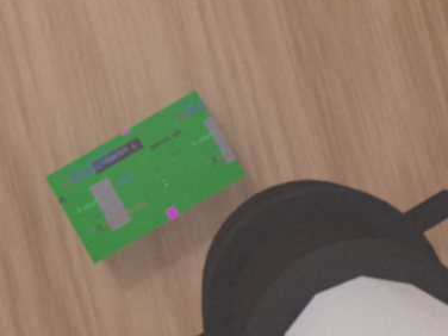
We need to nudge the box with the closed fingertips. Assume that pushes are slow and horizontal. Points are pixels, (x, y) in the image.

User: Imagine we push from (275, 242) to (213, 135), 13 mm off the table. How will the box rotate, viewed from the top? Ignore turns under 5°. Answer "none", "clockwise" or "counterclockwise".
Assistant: counterclockwise
